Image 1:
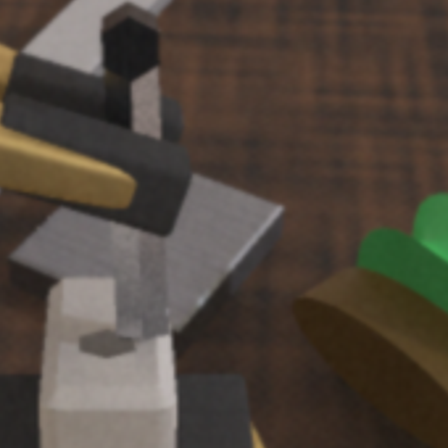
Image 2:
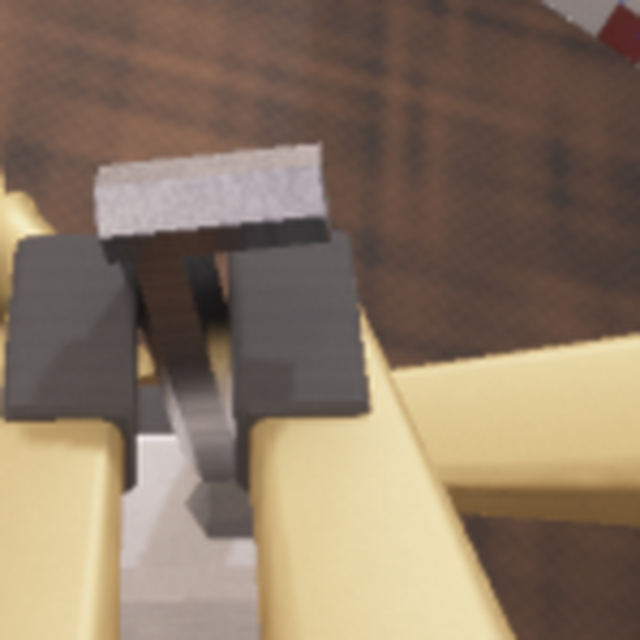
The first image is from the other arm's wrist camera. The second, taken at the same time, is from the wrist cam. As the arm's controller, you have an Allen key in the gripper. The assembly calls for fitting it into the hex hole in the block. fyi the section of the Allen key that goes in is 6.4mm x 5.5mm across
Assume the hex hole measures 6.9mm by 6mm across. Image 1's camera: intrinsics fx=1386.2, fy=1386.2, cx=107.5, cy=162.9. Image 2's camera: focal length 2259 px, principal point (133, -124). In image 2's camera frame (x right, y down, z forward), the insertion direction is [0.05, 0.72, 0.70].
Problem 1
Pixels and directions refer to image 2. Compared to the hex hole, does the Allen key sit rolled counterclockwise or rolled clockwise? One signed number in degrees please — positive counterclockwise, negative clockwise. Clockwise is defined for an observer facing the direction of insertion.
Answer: 0

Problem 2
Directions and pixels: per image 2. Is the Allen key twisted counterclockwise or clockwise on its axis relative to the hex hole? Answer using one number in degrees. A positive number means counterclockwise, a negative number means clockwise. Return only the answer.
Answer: 0
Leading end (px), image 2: (223, 450)
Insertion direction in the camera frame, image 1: [0.00, 0.94, 0.34]
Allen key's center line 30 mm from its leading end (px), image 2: (157, 227)
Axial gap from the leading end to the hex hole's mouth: 1.1 mm
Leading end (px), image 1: (142, 333)
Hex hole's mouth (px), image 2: (231, 503)
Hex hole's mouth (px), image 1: (106, 343)
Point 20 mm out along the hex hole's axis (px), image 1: (106, 167)

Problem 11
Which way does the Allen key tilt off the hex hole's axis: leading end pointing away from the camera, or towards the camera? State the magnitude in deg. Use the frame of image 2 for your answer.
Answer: Away, 3°

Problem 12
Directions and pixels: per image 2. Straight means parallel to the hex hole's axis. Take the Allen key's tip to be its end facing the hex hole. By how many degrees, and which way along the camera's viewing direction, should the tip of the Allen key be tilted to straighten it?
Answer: 3° toward the camera
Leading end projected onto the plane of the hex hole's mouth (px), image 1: (142, 341)
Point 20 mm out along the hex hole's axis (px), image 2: (226, 350)
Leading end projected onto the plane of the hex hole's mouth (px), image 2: (223, 457)
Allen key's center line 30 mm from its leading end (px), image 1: (130, 54)

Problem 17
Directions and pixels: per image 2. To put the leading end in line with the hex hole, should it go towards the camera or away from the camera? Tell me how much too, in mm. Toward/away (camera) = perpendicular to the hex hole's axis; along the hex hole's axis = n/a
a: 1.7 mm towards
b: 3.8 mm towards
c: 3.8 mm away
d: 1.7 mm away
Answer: b

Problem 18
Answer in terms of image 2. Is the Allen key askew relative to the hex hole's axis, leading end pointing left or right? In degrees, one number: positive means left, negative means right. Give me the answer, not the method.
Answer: -7

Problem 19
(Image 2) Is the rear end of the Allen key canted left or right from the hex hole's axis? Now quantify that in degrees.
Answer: Left, 7°
